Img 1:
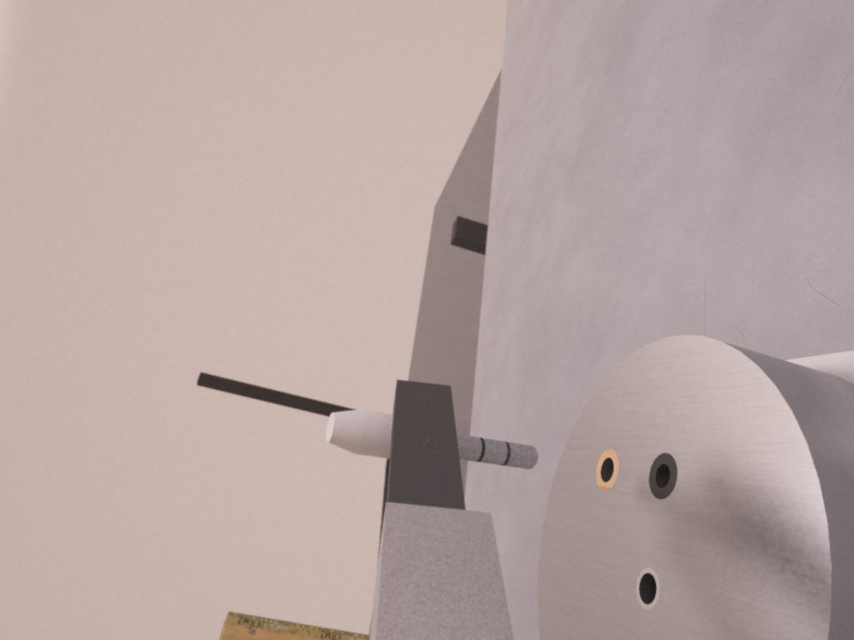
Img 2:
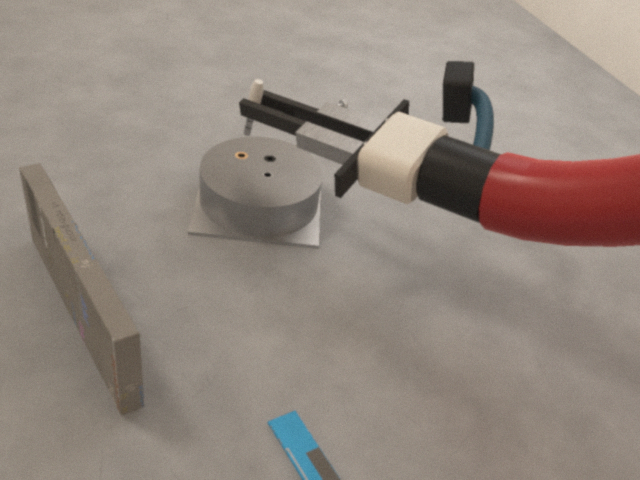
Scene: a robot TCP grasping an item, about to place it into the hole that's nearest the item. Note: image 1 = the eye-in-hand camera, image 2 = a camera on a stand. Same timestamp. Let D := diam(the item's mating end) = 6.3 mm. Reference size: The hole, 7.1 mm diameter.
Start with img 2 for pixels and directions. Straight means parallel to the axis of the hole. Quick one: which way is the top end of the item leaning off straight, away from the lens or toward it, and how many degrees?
Toward the lens, 5.3°
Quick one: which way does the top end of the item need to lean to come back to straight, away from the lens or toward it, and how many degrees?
Away from the lens, 5.3°
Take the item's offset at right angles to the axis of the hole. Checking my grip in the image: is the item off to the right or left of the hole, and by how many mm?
Right, 3.5 mm
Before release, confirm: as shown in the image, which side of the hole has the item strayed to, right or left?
Right
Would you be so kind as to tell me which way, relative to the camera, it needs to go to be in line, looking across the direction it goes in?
Away from the camera
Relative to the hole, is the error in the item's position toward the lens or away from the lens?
Toward the lens
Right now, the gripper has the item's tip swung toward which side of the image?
Left
